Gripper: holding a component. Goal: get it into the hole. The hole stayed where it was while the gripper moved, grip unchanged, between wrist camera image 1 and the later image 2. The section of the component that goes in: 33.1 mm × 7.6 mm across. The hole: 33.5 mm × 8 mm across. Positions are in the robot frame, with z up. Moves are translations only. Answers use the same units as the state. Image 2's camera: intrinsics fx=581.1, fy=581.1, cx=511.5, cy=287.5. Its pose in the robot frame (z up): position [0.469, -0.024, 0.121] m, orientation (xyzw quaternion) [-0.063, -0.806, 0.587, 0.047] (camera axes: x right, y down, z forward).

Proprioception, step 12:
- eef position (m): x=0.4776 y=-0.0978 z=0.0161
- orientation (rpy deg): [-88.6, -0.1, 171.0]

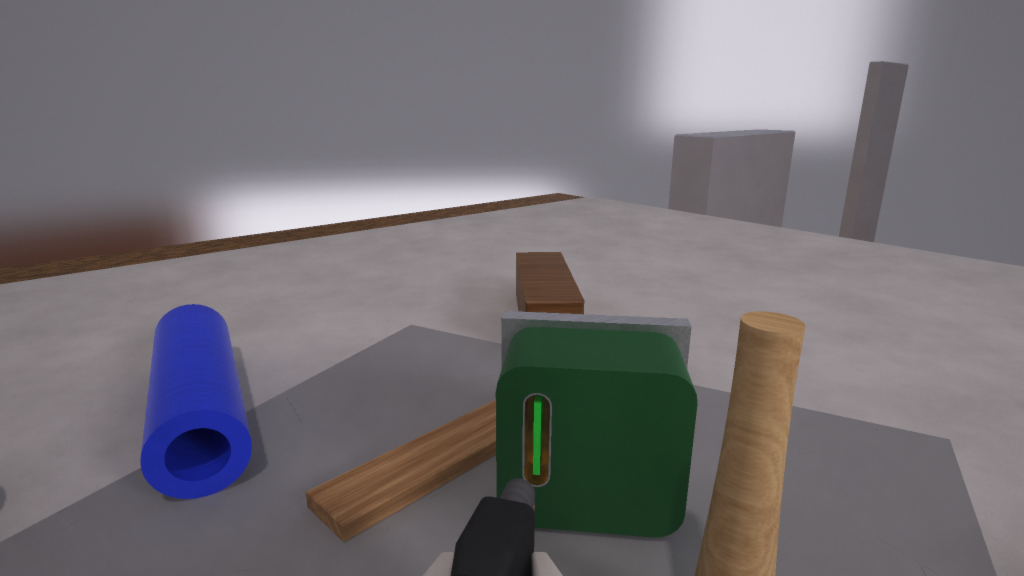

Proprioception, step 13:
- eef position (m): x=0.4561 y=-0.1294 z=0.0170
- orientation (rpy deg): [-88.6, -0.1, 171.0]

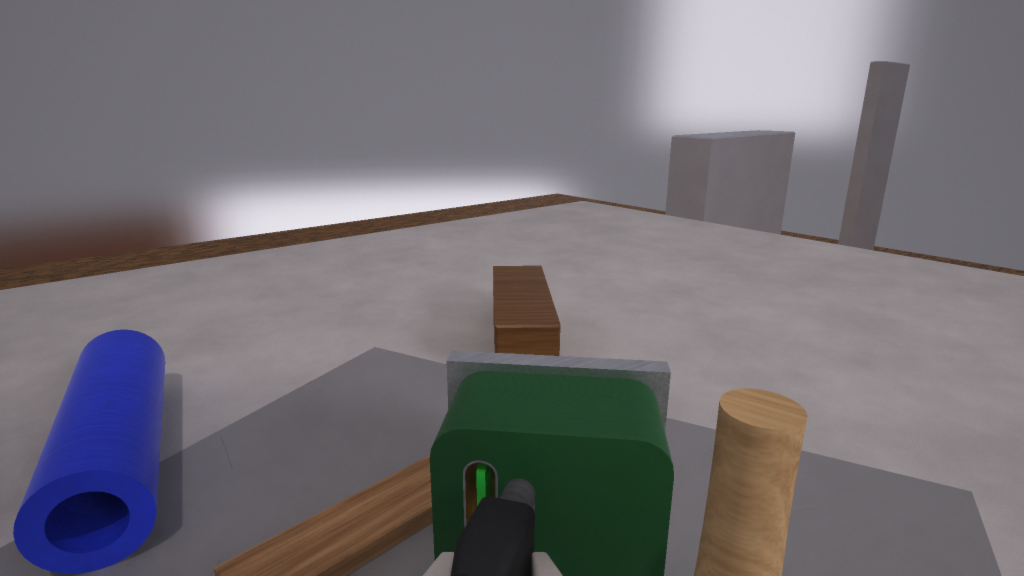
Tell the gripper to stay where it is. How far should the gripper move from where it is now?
x=0.0000 y=0.0000 z=0.0000
